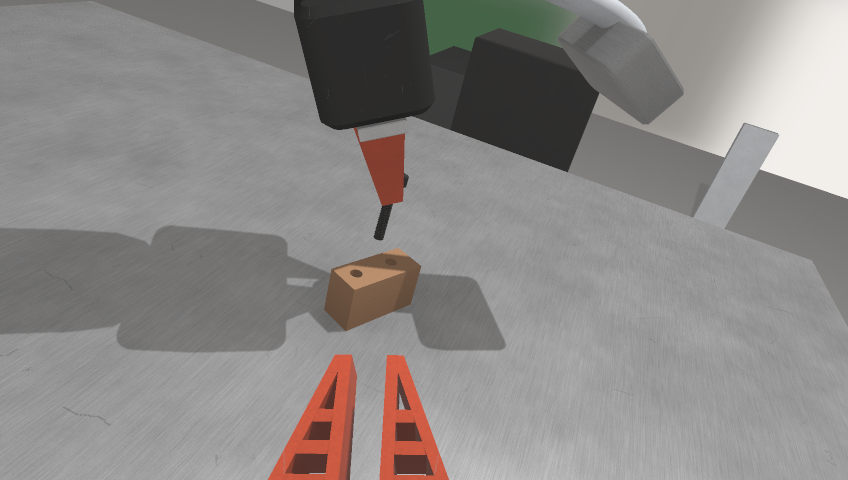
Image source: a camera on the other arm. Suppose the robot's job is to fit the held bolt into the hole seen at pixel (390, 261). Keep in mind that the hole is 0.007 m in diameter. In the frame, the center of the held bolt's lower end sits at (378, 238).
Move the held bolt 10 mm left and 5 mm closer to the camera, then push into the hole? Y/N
No. That move goes the wrong way. Swing the held bolt's top 2° left and 8° closer to the camera, pivoting on its leading end. Shift the held bolt 10 mm right and 5 mm closer to the camera. Then push it straight in.
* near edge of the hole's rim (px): (390, 265)
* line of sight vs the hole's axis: 57°
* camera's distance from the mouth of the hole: 31.7 cm
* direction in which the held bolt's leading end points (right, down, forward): [-0.28, 0.89, 0.37]
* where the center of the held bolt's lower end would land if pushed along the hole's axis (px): (374, 253)
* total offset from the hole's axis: 11 mm
